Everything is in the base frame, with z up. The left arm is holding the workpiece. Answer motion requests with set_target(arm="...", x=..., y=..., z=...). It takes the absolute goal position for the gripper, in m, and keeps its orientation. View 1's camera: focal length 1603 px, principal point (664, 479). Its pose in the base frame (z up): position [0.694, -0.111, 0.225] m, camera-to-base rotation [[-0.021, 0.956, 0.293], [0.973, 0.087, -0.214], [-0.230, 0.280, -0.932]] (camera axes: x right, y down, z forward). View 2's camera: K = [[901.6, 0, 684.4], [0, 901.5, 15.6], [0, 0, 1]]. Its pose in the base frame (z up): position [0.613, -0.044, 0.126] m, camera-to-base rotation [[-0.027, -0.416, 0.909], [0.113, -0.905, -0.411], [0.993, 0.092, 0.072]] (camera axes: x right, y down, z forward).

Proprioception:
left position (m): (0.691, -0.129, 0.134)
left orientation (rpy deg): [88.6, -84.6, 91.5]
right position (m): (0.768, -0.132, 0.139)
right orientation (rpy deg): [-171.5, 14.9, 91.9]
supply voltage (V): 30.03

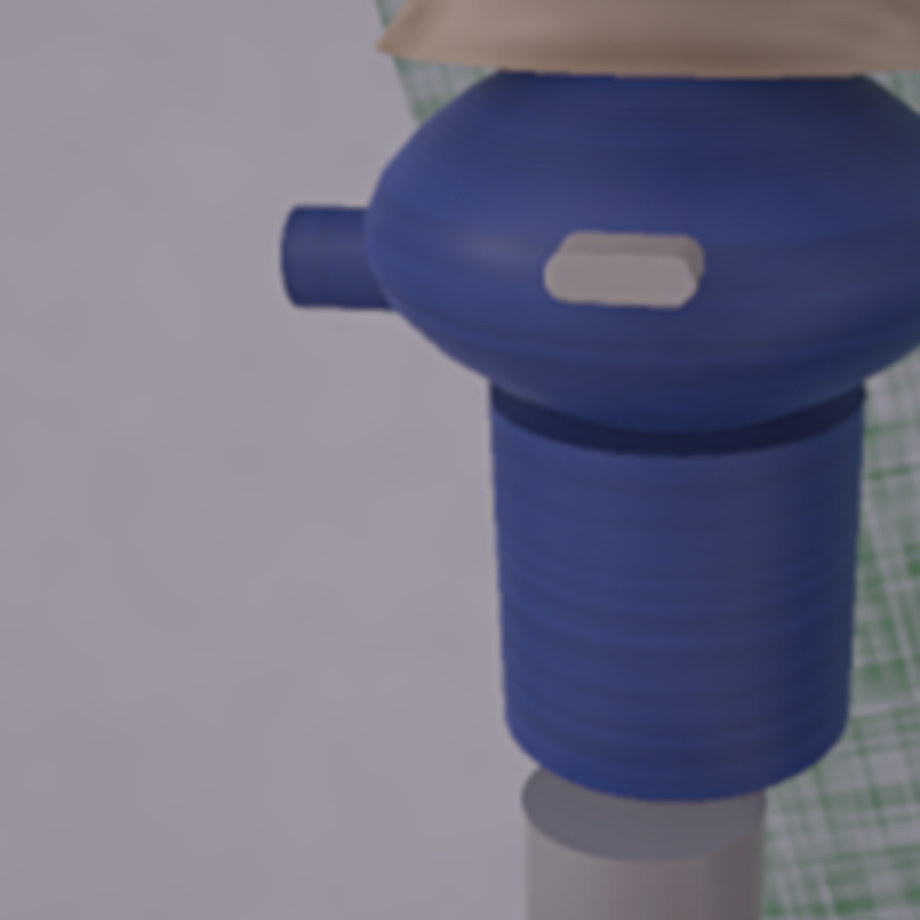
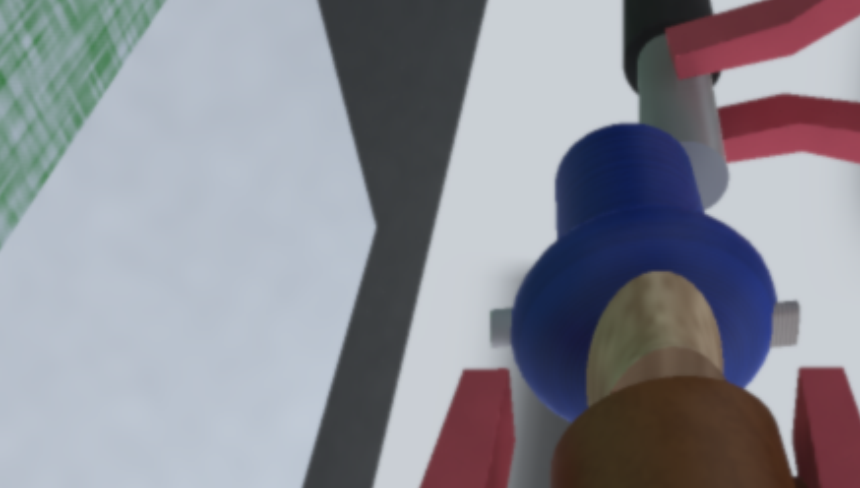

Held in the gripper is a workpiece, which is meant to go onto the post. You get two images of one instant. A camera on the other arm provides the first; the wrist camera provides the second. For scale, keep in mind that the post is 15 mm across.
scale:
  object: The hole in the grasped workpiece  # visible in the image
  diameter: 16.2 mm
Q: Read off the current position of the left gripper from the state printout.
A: (0.691, -0.129, 0.134)
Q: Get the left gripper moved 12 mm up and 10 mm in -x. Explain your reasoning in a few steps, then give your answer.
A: Now at (0.691, -0.129, 0.134)
Move by (-0.010, 0.000, 0.012)
x: 0.691 - 0.010 = 0.681
y: -0.129 + 0.000 = -0.129
z: 0.134 + 0.012 = 0.146
=> set_target(arm="left", x=0.681, y=-0.129, z=0.146)
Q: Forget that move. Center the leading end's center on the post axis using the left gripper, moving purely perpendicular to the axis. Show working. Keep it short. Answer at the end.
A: Now at (0.691, -0.129, 0.134)
Move by (0.000, 0.000, 0.010)
x: 0.691 + 0.000 = 0.691
y: -0.129 + 0.000 = -0.129
z: 0.134 + 0.010 = 0.144
=> set_target(arm="left", x=0.691, y=-0.129, z=0.144)
